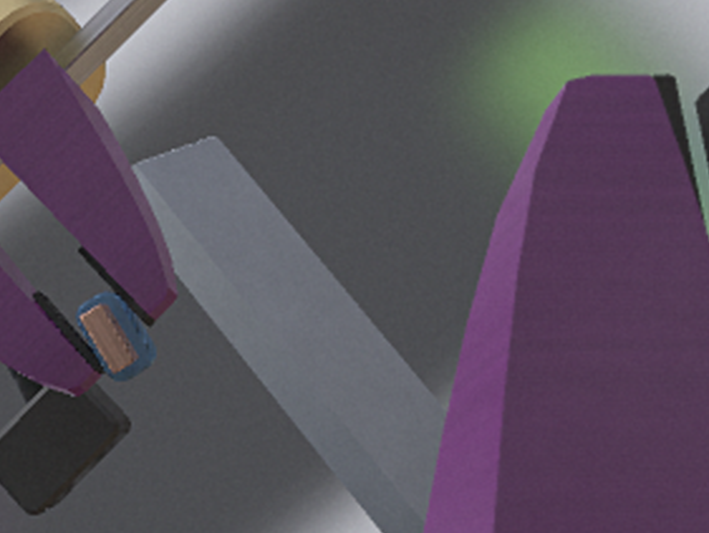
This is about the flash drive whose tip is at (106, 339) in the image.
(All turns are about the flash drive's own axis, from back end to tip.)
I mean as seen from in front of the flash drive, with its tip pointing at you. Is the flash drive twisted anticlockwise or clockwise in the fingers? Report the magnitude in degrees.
clockwise, 13°
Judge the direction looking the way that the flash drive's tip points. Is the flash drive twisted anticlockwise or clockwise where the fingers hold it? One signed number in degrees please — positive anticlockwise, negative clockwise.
13
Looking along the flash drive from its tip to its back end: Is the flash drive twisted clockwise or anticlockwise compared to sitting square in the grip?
clockwise
